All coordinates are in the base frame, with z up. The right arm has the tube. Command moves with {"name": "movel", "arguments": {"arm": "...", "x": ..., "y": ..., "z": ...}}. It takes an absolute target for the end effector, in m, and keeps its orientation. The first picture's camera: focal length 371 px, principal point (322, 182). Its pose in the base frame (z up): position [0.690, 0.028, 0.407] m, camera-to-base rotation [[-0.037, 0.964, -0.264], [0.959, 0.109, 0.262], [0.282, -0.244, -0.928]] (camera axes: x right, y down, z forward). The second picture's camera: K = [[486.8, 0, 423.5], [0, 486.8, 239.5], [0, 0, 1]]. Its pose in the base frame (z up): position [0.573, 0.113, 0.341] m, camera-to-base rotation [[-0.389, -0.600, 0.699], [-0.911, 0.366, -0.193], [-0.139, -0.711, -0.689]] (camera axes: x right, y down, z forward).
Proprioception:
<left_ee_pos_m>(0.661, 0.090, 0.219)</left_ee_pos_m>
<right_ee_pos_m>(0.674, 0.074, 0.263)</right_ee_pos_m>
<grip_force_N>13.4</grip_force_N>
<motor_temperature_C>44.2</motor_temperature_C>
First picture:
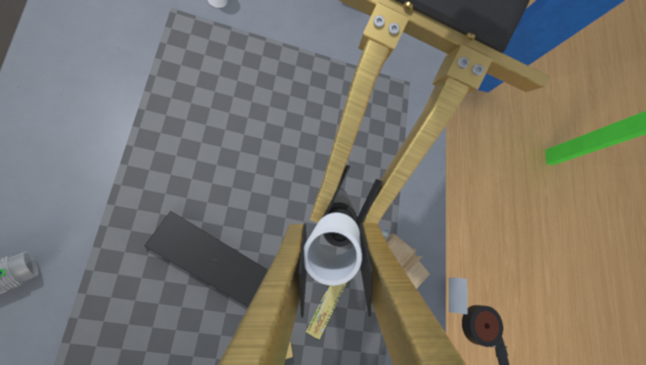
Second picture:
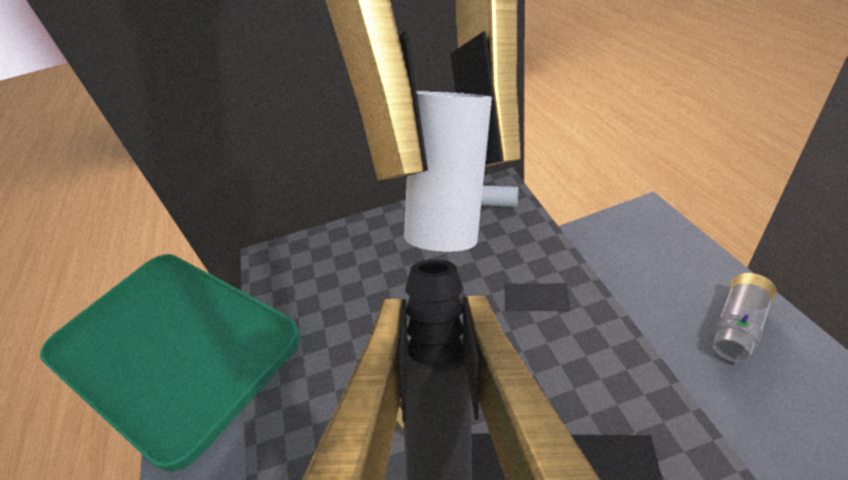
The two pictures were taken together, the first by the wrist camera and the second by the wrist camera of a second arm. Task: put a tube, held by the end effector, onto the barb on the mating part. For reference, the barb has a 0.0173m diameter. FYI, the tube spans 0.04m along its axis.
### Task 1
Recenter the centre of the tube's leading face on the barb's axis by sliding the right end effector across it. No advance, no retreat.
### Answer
{"name": "movel", "arguments": {"arm": "right", "x": 0.675, "y": 0.076, "z": 0.263}}
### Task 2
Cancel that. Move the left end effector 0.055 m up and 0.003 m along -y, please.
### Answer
{"name": "movel", "arguments": {"arm": "left", "x": 0.661, "y": 0.087, "z": 0.274}}
